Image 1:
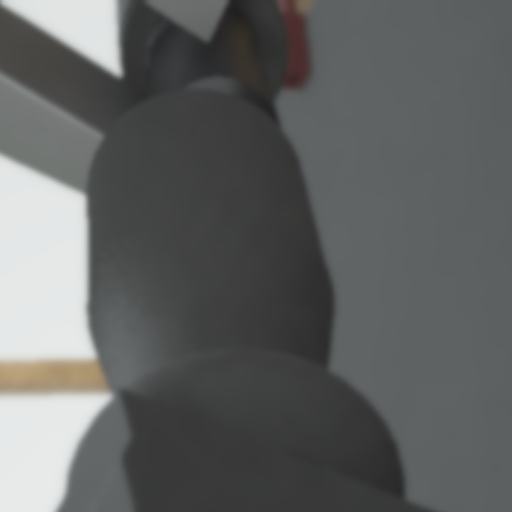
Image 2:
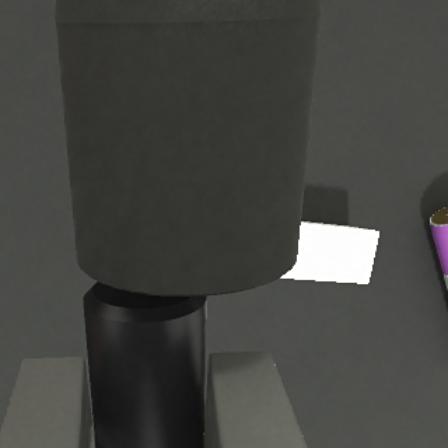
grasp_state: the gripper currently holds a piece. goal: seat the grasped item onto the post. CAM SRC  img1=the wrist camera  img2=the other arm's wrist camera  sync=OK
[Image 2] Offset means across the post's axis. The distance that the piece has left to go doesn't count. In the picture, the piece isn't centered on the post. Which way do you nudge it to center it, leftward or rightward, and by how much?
Leftward, 4.5 mm

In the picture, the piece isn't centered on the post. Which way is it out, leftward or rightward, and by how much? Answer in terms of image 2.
Rightward, 4.5 mm
